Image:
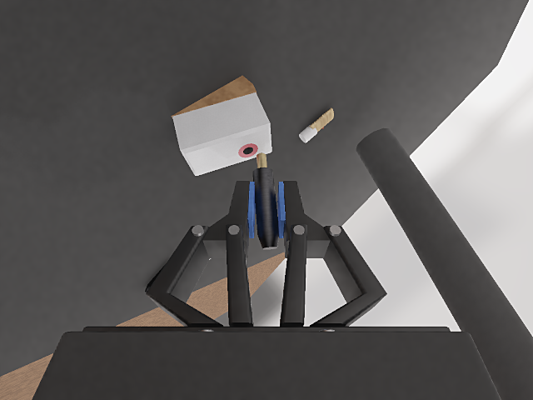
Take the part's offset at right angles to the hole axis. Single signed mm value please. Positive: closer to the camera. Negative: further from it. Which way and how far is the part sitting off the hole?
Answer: -4.5

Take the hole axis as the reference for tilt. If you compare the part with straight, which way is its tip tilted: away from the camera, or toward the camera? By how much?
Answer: Toward the camera, 6 degrees

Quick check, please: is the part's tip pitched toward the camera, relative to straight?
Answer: Yes

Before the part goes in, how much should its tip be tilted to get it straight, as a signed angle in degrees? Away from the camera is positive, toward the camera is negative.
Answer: +6°

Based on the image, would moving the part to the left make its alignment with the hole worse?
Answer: No

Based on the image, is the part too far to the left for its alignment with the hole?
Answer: No

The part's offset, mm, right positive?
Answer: 5.9 mm

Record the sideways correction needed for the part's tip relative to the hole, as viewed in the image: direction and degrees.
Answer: Left, 15°
